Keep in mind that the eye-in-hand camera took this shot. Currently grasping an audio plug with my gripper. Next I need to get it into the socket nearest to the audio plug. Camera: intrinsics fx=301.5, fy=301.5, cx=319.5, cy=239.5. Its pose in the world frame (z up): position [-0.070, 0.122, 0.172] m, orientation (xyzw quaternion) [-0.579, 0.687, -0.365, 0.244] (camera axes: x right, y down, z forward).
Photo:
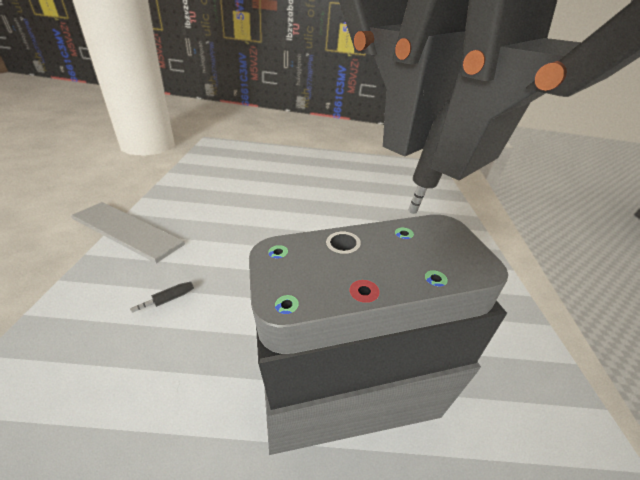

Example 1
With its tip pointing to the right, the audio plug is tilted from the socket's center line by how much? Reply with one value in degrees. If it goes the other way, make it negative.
-8
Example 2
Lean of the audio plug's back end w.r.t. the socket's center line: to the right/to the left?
right
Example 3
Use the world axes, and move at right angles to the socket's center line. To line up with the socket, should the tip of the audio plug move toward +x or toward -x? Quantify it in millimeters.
1 mm +x
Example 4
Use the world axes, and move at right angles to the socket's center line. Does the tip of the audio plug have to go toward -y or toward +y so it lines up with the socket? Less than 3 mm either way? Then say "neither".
neither
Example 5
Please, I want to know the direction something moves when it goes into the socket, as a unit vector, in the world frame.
[0.00, -0.10, -1.00]
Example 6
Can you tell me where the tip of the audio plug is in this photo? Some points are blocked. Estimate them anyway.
(412, 211)
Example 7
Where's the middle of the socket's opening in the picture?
(404, 233)
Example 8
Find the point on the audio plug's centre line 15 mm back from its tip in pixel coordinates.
(425, 178)
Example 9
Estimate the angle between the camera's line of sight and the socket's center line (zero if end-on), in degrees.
53
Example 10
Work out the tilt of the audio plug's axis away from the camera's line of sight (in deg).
53
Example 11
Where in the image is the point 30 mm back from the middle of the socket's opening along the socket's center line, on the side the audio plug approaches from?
(419, 163)
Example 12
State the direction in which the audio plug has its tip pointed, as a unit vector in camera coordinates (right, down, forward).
[-0.09, 0.69, 0.72]
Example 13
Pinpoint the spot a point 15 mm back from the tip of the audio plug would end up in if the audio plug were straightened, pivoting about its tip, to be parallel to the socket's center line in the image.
(420, 175)
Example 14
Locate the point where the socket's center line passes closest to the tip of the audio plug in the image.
(409, 210)
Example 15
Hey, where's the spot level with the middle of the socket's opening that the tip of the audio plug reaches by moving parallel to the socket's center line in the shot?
(407, 234)
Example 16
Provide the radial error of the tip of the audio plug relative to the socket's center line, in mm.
1
